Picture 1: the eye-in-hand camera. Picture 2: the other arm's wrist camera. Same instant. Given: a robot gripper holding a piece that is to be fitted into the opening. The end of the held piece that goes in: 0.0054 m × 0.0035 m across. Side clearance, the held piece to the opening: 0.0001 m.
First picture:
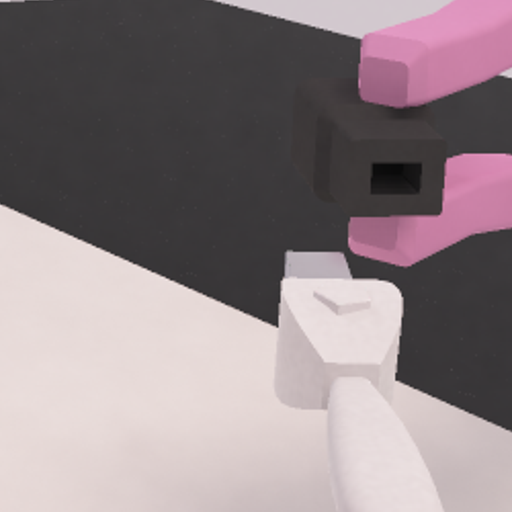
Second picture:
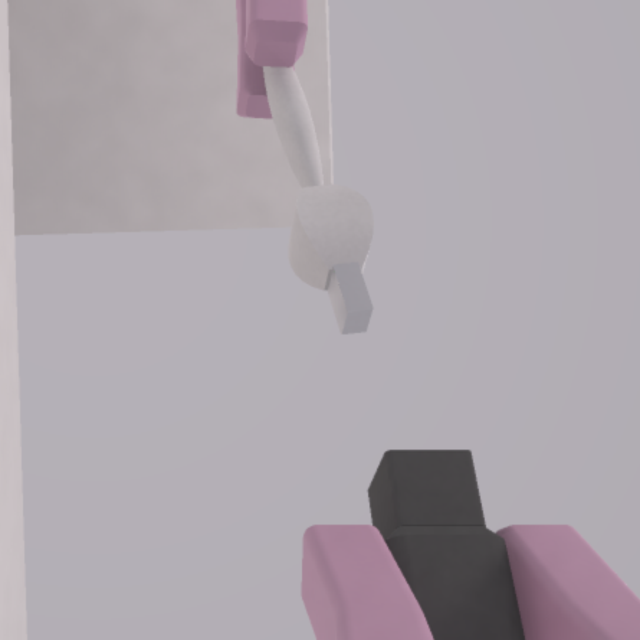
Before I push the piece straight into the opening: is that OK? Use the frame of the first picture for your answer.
Not yet. Tilt the piece's back end 4° to the right and 7° toward the top of the picture, pivoting on its tip. Move the piece 15.5 mm to the right. Then push it straight in.
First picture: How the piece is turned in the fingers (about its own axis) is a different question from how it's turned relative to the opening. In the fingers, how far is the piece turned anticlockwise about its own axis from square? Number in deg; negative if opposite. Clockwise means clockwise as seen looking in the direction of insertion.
0
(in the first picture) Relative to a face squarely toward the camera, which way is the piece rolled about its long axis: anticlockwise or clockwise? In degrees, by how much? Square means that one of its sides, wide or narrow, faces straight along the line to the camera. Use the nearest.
clockwise, 20°
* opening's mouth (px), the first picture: x=396, y=178
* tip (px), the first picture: x=312, y=267
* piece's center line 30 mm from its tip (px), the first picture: x=367, y=439
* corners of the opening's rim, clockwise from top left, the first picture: x=372, y=162, x=422, y=162, x=419, y=194, x=370, y=194
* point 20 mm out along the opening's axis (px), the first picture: x=448, y=237
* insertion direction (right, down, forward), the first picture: [-0.01, -0.26, 0.97]
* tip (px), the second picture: x=357, y=322
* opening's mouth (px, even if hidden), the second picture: x=417, y=471
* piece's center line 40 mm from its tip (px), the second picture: x=288, y=106
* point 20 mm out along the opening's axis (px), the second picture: x=391, y=312
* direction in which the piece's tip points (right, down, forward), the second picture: [0.12, 0.76, -0.63]
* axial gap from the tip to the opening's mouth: 28.0 mm
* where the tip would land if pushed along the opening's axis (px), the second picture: x=387, y=527
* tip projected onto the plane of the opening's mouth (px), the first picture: x=257, y=180
